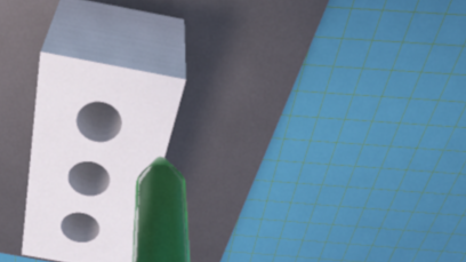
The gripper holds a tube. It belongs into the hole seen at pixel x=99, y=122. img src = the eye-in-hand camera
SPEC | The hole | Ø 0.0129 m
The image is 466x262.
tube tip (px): (160, 161)
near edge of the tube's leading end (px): (161, 156)
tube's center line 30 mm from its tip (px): (160, 250)
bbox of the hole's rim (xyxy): [76, 101, 122, 142]
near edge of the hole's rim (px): (100, 101)
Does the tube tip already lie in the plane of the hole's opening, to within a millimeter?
no
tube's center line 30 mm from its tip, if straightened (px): (157, 253)
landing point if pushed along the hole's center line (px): (162, 86)
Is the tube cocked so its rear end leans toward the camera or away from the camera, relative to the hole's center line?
toward
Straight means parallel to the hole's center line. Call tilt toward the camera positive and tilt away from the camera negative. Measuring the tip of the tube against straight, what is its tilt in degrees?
-1.5°
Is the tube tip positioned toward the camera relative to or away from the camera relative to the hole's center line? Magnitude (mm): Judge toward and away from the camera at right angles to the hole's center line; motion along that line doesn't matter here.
toward, 12.6 mm
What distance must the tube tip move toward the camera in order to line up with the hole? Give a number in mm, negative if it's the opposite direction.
-12.6
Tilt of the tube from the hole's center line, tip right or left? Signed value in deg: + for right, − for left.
-0.9
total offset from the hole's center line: 20.3 mm
